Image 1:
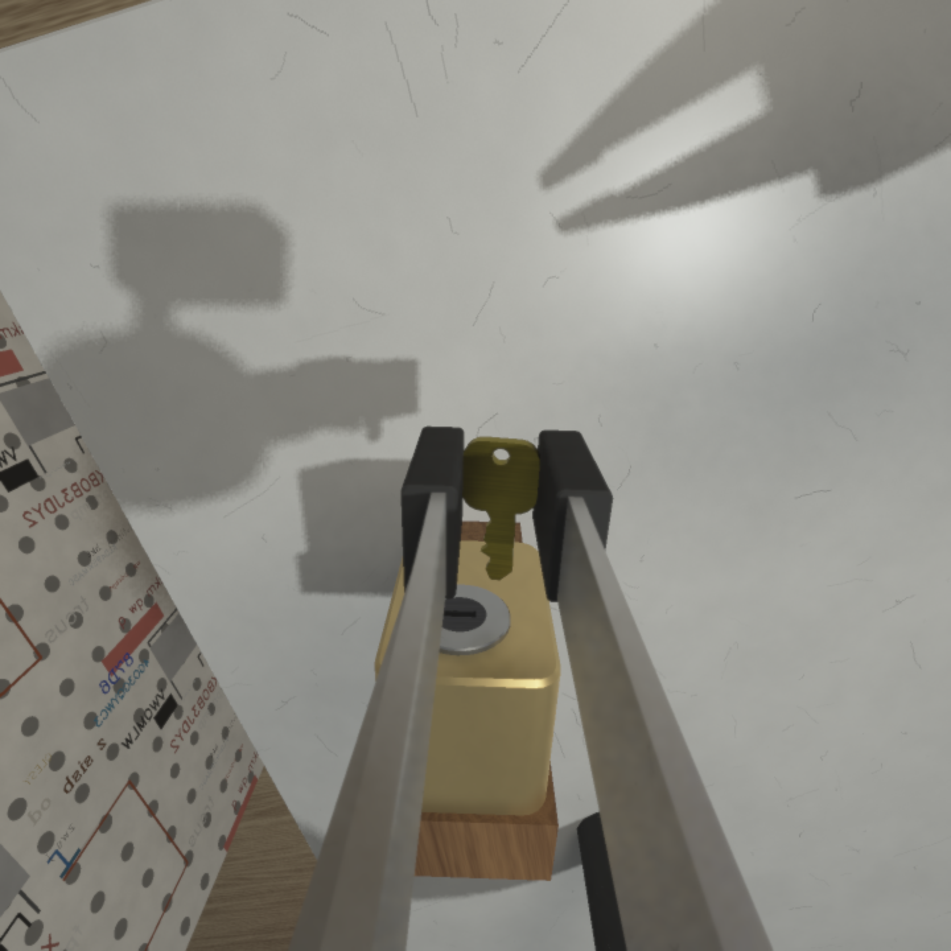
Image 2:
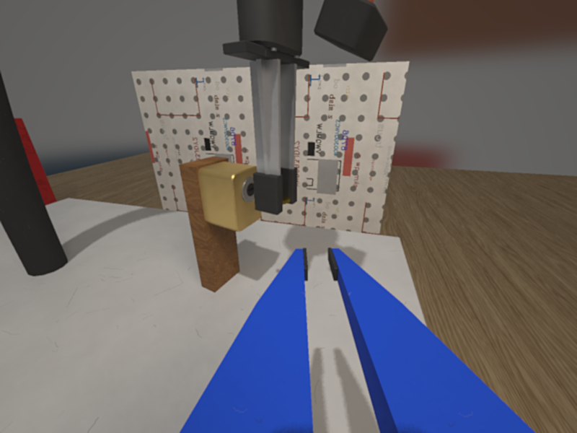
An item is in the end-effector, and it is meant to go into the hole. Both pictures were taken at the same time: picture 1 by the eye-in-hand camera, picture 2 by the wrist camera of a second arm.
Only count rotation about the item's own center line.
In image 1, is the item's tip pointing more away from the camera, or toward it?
Away
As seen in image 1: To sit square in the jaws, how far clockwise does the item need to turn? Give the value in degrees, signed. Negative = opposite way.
-8
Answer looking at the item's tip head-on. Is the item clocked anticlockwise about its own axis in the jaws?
Yes
